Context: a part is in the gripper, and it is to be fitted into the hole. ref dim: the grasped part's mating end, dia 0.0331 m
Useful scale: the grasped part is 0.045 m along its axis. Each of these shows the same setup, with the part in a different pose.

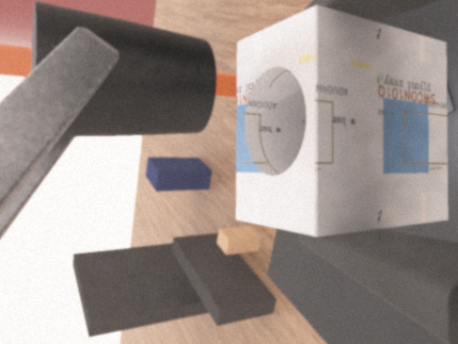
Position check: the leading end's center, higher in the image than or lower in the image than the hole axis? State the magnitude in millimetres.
8.6 mm higher
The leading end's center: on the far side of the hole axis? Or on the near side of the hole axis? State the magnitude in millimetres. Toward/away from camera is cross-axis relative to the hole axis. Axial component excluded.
18.6 mm to the far side
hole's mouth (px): (272, 121)
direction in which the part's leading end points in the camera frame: [0.84, 0.01, 0.54]

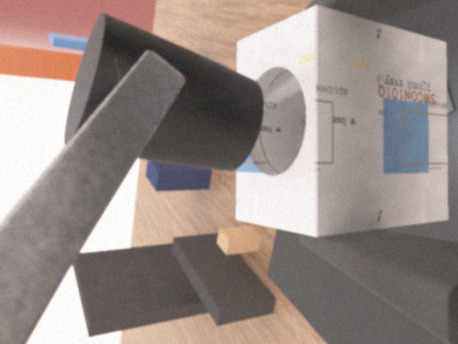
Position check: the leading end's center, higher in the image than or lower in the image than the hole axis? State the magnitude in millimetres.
1.8 mm lower
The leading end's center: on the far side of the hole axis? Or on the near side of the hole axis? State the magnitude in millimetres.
7.2 mm to the far side
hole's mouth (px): (272, 121)
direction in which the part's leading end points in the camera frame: [0.80, 0.22, 0.55]

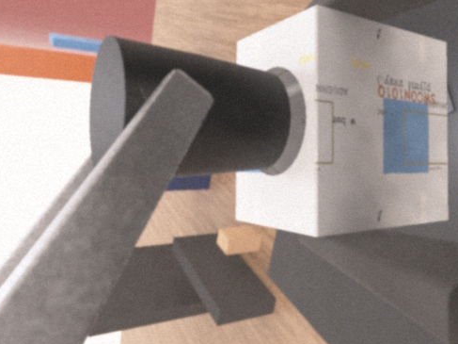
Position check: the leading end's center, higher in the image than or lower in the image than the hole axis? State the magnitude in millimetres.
0.0 mm
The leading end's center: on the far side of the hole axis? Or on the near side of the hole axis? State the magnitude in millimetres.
0.0 mm
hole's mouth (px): (272, 121)
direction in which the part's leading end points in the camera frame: [0.80, 0.02, 0.59]
